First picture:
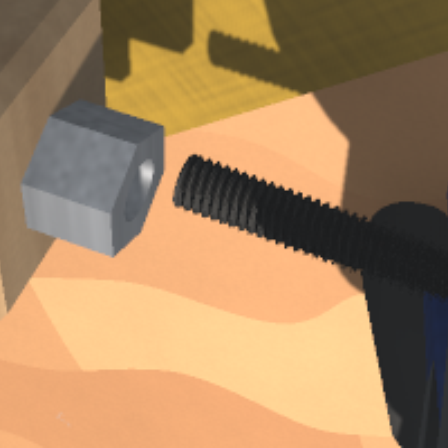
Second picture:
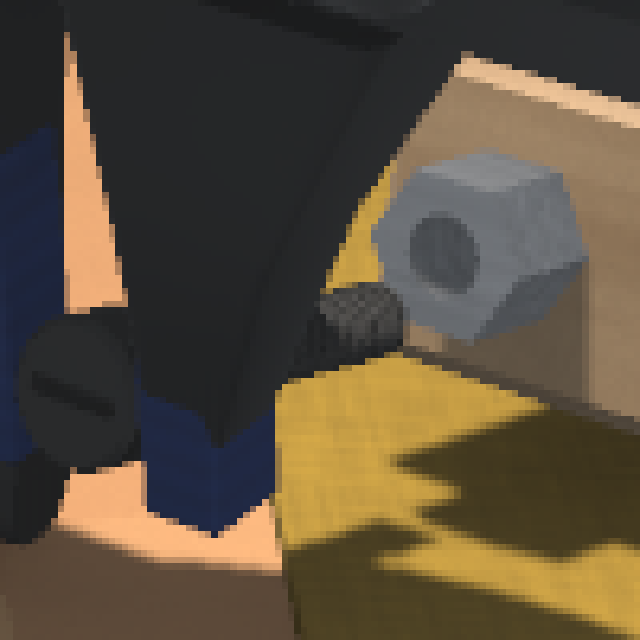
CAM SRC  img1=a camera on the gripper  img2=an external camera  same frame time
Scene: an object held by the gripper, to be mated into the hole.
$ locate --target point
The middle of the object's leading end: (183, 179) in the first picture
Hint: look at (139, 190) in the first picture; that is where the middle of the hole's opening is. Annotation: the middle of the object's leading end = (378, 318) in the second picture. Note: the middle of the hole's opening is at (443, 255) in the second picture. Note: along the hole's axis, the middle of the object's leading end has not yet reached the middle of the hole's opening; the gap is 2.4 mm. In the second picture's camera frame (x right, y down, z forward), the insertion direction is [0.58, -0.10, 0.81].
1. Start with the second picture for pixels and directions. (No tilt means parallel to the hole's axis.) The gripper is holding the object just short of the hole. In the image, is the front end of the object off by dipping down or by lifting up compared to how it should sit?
down
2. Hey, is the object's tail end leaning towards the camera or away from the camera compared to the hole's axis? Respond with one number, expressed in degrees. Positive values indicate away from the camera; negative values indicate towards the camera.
1.1
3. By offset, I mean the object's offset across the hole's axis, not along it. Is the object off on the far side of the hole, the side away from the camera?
Yes
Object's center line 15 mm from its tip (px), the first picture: (316, 228)
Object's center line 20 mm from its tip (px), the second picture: (213, 359)
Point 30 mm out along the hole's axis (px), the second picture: (204, 326)
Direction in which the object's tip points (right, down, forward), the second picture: [0.60, -0.08, 0.79]
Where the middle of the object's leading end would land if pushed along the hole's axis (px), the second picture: (397, 312)
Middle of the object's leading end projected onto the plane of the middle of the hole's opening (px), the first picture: (163, 172)
